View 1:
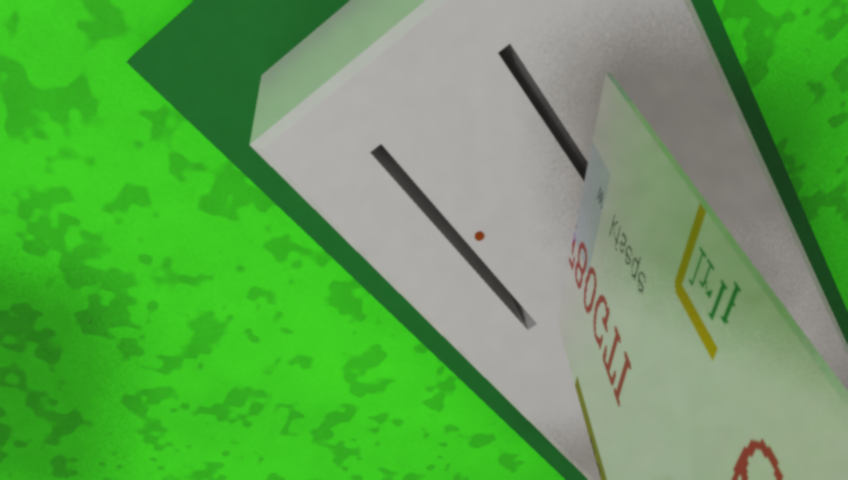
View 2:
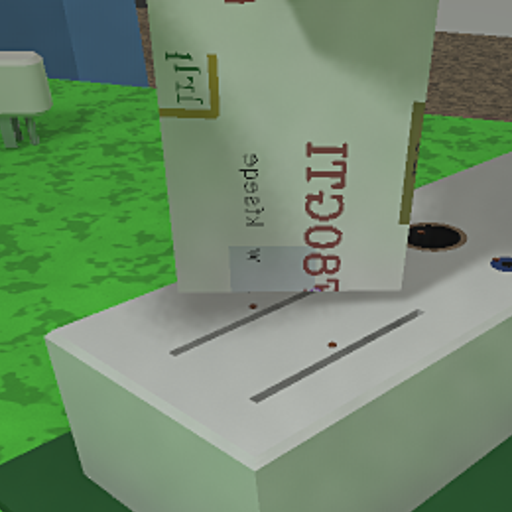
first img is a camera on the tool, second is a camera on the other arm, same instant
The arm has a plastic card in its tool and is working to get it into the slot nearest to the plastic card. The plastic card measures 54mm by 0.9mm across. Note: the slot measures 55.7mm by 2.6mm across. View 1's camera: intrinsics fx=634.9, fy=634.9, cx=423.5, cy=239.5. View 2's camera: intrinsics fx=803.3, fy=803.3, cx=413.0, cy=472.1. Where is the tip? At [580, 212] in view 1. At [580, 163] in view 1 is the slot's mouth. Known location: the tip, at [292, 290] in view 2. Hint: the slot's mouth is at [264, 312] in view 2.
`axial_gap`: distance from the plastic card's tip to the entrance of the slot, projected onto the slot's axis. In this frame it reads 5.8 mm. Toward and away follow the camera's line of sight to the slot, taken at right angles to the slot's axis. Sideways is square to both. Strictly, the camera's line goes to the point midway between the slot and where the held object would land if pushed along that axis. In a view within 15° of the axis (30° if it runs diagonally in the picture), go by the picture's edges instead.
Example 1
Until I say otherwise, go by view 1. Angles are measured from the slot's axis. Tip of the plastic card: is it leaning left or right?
Right.
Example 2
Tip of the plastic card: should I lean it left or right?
Left.
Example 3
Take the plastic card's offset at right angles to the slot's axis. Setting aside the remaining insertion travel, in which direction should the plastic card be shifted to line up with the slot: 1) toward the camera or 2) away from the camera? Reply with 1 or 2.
1
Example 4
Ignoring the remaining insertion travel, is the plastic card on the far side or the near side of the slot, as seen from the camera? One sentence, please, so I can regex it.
It is on the far side.
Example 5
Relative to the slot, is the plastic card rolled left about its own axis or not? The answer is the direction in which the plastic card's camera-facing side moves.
no
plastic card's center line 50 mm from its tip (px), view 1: [667, 424]
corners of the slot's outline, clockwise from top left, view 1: [497, 52], [510, 43], [645, 251], [635, 258]
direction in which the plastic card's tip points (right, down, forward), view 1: [-0.01, -0.56, 0.83]
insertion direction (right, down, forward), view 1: [-0.17, -0.51, 0.85]
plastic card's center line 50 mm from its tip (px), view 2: [295, 80]
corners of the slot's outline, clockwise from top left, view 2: [168, 352], [339, 275], [345, 278], [174, 356]
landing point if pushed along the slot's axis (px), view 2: [294, 312]
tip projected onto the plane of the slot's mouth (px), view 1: [569, 198]
